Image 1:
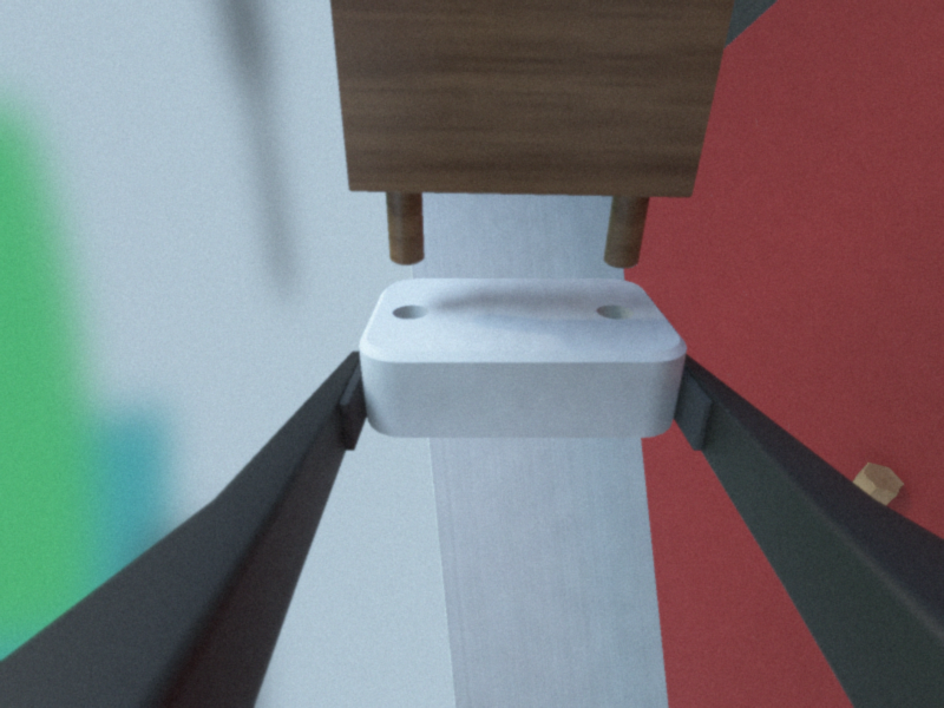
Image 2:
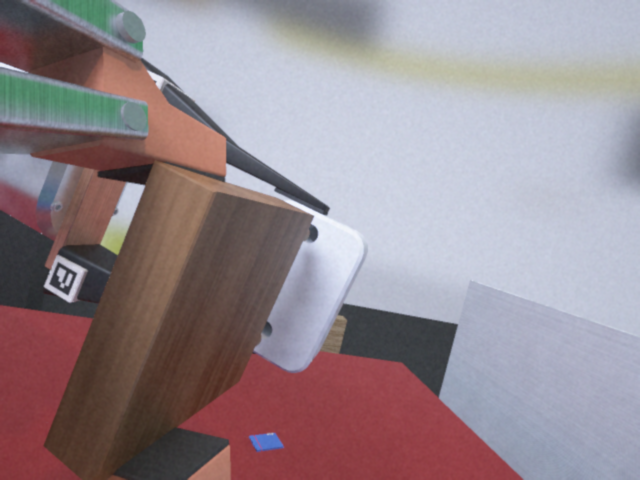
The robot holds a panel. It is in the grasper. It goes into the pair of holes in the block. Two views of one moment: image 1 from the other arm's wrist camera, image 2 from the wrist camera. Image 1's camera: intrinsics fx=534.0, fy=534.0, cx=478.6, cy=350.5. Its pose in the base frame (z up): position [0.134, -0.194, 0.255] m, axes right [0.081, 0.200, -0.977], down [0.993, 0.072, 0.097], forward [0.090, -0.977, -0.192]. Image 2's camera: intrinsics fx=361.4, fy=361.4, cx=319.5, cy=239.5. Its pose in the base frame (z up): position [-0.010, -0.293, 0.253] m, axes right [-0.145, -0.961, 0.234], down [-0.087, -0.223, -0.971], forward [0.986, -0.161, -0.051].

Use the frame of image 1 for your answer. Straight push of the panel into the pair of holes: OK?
Not yet. Tilt the panel's back end 3° away from the camera, pivoting on its leading end. Then guide it straight in.
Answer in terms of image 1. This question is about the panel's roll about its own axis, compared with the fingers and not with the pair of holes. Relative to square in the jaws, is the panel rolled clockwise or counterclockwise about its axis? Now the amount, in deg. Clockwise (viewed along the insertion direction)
clockwise, 27°
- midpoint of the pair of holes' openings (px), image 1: [512, 312]
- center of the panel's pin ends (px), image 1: [514, 261]
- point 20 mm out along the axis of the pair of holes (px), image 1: [515, 220]
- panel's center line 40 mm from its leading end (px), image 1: [526, 41]
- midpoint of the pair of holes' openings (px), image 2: [285, 282]
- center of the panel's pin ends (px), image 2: [276, 285]
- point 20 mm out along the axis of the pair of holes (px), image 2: [267, 288]
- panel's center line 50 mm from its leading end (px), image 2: [197, 308]
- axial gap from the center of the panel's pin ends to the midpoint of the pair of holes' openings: 11.3 mm
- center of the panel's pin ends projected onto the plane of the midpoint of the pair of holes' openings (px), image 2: [286, 282]
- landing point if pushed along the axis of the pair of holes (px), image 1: [512, 311]
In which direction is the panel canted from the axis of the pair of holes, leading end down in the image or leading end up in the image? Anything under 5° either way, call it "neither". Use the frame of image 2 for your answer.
neither
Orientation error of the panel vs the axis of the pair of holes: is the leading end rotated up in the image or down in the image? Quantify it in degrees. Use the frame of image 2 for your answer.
down, 1°
